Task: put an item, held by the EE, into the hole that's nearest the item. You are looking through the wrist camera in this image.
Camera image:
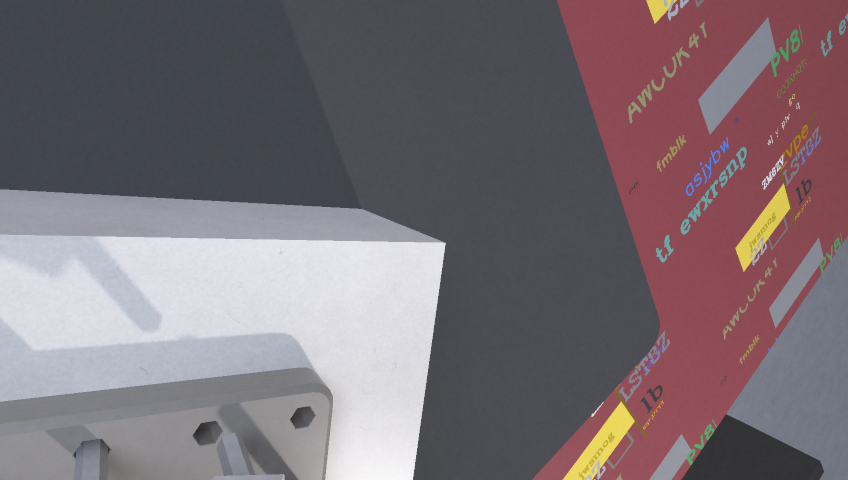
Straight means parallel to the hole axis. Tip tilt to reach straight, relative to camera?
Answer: 3° away from the camera.
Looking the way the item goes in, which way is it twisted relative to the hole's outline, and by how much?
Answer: Counterclockwise, 11°
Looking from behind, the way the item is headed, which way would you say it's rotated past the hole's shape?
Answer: Counterclockwise.
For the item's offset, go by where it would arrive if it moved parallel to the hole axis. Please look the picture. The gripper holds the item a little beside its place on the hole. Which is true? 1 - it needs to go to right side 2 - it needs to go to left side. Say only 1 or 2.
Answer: 2
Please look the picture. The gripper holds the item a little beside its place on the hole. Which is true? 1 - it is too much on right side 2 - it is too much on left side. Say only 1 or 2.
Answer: 1
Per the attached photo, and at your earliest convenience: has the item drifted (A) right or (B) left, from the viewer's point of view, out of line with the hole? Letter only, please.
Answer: A
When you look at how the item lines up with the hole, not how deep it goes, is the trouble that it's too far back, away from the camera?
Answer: No
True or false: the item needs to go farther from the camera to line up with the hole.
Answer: True
